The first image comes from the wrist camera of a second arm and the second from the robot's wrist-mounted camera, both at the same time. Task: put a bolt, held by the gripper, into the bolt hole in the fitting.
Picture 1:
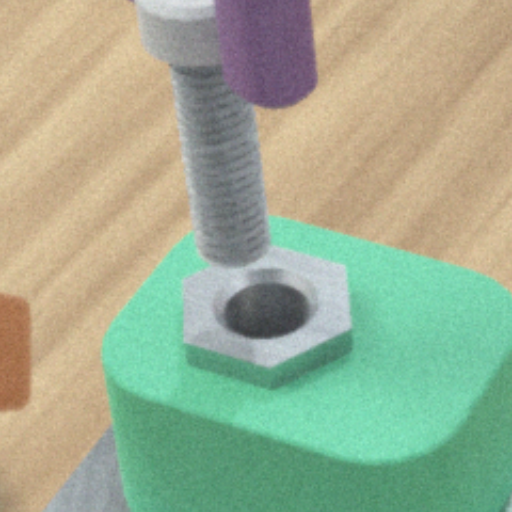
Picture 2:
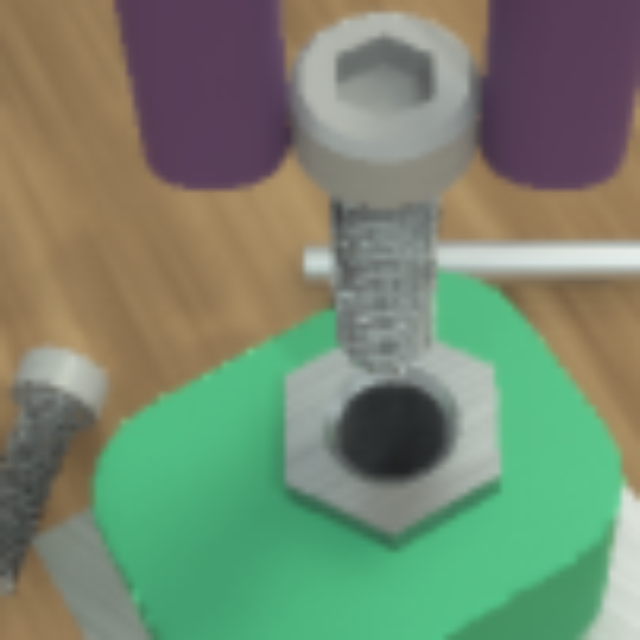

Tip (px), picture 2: [384, 333]
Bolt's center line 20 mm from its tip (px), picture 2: [384, 218]
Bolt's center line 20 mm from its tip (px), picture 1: [216, 117]

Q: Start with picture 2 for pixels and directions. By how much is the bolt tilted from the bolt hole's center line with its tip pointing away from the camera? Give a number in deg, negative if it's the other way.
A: 1
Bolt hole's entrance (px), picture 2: [391, 423]

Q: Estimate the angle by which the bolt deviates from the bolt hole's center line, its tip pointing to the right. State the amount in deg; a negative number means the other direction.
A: -3

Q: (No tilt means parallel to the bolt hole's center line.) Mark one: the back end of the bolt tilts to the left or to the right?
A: right
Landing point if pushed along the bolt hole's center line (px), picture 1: [241, 314]

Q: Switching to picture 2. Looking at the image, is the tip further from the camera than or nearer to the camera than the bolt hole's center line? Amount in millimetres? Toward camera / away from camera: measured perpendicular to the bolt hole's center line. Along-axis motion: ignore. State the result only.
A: 3.8 mm further

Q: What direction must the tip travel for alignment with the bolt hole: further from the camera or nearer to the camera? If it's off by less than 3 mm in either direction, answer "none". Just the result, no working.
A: Nearer
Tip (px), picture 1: [233, 246]
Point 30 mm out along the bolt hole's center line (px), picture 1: [247, 121]
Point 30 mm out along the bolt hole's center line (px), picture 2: [374, 263]
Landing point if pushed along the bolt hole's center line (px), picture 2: [390, 391]
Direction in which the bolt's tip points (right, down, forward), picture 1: [0.08, 0.73, 0.67]
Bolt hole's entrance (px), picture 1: [265, 303]
